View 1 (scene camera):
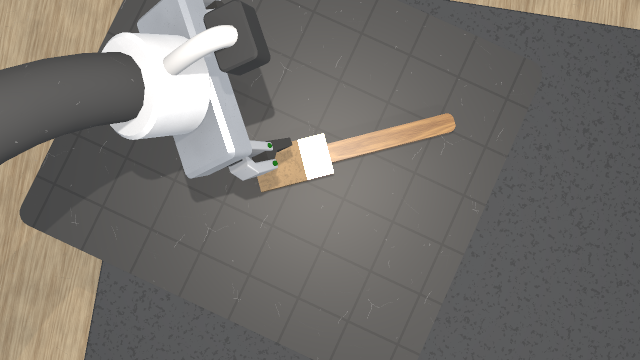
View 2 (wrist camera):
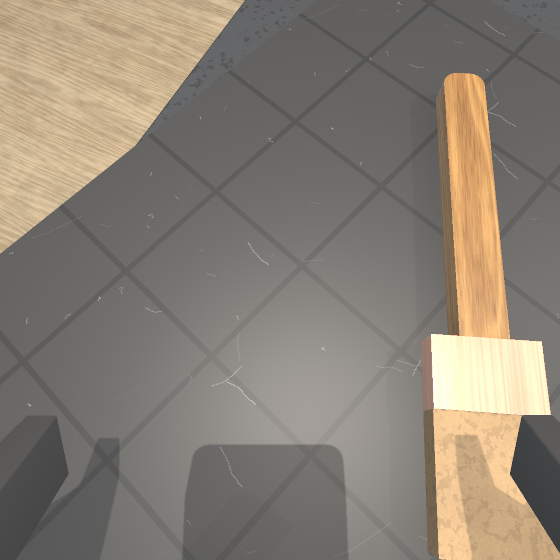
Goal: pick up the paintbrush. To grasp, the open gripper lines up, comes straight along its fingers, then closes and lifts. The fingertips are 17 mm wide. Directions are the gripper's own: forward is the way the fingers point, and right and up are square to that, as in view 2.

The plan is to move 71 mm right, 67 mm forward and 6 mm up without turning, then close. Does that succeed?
Yes

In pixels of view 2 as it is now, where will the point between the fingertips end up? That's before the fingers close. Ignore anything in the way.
[479, 307]

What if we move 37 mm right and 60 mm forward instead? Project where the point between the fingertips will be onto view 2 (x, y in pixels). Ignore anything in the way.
[390, 332]

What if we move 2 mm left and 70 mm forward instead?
[282, 321]

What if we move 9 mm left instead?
[249, 446]
